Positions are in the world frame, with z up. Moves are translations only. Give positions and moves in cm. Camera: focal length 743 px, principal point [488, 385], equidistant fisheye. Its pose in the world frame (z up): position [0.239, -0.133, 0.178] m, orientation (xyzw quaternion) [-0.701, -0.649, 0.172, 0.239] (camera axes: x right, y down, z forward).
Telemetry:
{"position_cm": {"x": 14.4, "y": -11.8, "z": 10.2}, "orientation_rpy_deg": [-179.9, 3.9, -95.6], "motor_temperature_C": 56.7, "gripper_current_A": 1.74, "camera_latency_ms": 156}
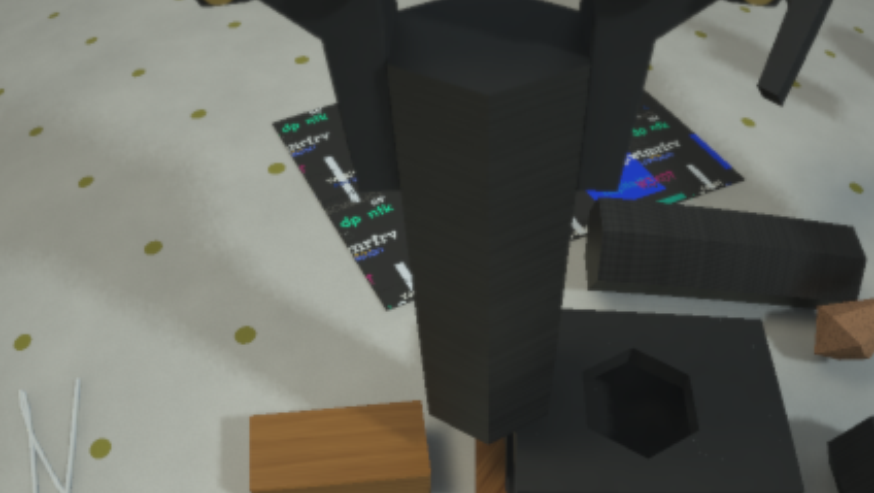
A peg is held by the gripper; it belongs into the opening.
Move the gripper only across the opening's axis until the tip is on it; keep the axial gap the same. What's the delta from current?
{"x": 0.4, "y": 3.7, "z": 0.0}
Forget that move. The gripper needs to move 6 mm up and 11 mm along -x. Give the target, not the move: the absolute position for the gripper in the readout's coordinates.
{"x": 13.3, "y": -11.8, "z": 10.8}
